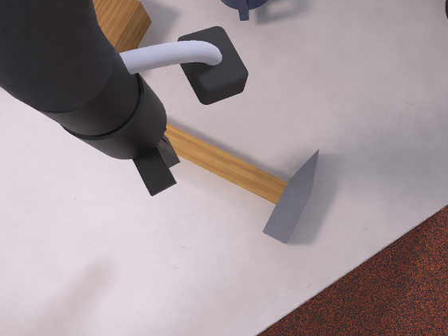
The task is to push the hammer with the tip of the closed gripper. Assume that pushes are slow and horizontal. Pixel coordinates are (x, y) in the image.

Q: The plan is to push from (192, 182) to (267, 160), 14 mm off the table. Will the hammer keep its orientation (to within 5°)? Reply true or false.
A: false
